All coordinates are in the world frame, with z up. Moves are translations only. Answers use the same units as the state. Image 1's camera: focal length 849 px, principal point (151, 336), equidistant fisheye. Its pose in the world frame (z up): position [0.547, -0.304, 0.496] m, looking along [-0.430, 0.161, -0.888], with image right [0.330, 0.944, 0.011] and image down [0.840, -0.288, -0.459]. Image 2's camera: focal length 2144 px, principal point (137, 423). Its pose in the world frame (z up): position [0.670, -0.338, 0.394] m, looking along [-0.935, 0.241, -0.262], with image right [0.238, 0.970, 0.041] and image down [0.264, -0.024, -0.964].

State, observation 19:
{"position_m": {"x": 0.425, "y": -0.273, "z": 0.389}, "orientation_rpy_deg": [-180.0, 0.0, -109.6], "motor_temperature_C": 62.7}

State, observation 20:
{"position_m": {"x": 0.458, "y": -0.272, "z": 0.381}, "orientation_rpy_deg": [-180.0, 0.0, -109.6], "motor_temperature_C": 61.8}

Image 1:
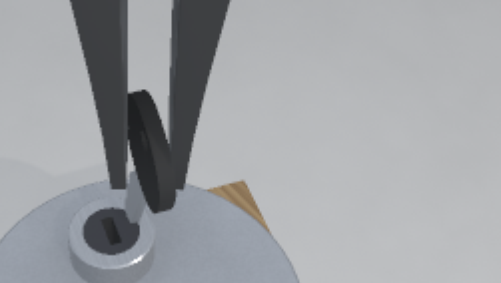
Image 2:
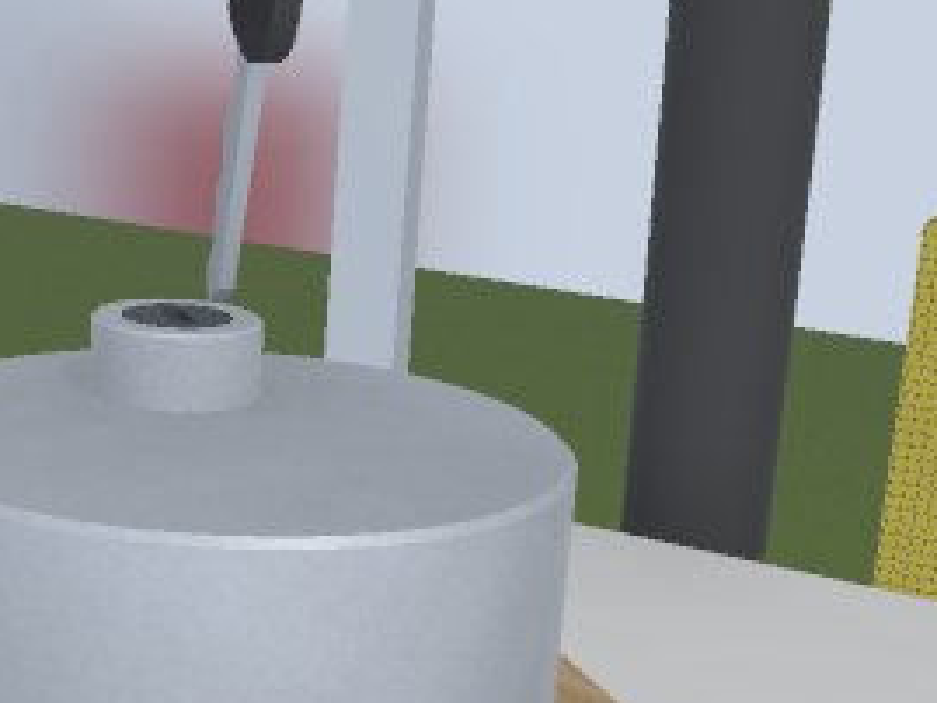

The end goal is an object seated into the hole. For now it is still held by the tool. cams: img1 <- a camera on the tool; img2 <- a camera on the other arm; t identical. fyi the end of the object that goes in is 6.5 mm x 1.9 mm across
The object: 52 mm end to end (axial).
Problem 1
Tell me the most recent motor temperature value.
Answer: 61.8 C

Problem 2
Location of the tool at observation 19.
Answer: {"x": 0.425, "y": -0.273, "z": 0.389}
